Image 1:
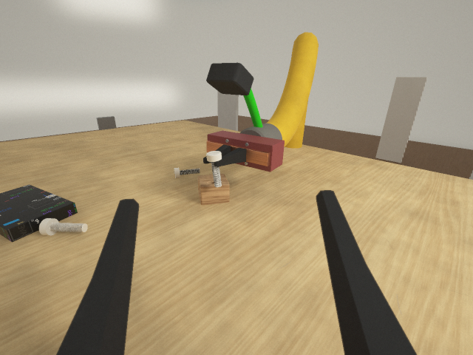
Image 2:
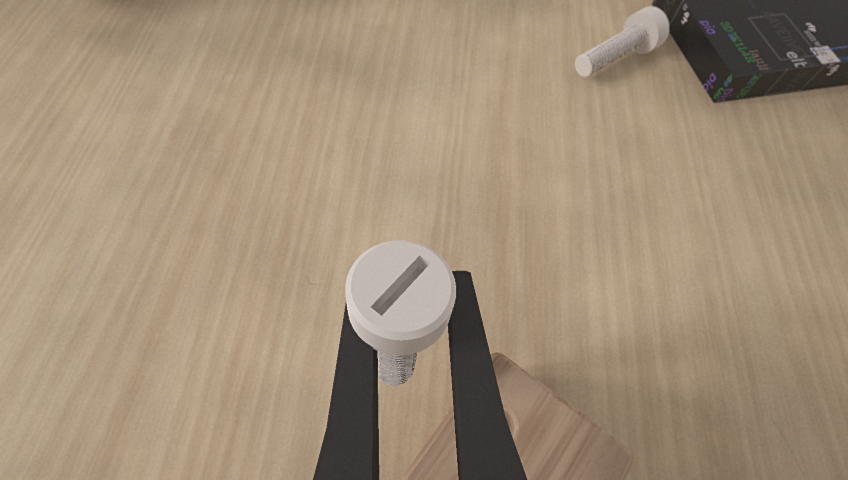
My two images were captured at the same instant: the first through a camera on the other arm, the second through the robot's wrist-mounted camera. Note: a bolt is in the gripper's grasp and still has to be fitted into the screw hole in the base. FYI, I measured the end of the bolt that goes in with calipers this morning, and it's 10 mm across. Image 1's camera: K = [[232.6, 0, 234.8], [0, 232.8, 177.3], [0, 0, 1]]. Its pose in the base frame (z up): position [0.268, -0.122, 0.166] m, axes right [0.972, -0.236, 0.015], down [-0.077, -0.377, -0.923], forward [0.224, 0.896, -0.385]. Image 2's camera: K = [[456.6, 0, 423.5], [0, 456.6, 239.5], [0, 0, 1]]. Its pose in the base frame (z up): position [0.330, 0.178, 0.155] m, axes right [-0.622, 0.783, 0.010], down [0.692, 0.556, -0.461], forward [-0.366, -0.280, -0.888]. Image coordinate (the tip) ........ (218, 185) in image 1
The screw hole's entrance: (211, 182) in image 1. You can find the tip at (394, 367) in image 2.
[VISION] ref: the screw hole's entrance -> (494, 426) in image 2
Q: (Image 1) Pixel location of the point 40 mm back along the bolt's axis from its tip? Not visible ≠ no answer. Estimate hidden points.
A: (214, 157)
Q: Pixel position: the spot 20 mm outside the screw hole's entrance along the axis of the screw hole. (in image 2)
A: (508, 417)
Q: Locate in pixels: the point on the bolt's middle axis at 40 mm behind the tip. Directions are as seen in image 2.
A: (400, 300)
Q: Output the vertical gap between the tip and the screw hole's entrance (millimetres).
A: 6.9 mm
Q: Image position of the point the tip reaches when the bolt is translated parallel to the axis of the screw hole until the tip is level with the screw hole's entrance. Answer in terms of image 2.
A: (396, 372)
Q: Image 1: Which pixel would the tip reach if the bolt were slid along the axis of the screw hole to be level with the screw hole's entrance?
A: (218, 190)
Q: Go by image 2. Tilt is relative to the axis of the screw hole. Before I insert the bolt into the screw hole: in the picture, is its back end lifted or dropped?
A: Lifted
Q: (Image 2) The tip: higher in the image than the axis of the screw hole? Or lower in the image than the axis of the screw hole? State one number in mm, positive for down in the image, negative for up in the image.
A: -13.4
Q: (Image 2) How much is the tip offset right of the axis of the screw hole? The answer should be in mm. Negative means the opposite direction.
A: -25.5
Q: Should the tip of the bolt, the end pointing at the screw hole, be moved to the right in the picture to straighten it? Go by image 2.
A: Yes
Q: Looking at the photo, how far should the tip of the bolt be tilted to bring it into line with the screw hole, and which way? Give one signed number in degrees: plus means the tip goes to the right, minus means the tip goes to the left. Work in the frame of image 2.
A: 4°
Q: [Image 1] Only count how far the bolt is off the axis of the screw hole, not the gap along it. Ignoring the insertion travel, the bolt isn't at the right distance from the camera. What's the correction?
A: Move it farther from the camera.
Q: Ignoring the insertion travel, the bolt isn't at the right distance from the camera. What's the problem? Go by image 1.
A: It's too close to the camera.
